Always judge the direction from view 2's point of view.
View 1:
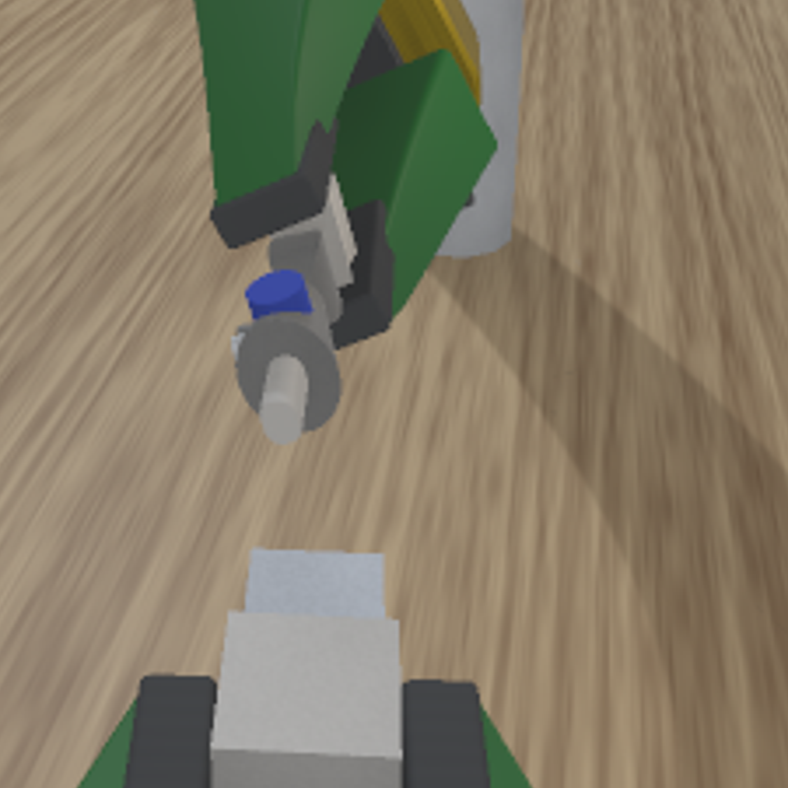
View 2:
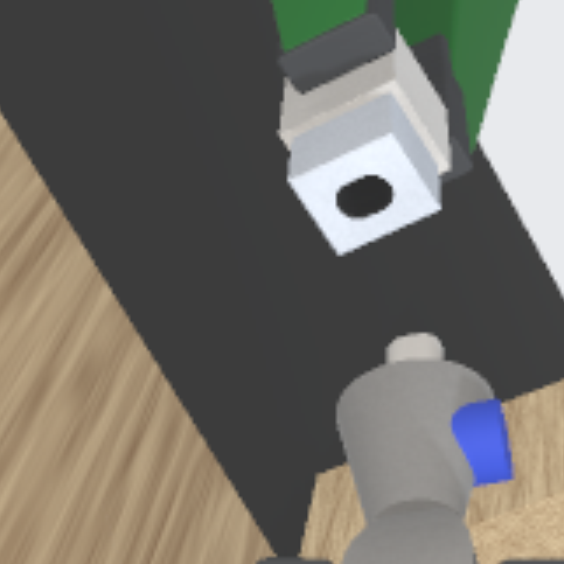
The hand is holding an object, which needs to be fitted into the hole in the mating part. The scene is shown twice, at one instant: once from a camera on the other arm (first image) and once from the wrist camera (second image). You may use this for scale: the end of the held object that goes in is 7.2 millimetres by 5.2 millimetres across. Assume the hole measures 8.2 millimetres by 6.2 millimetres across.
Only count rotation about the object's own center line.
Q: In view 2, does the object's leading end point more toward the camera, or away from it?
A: Away
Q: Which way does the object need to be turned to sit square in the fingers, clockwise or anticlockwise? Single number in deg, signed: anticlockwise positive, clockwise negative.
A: -13
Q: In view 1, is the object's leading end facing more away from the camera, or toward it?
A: Toward
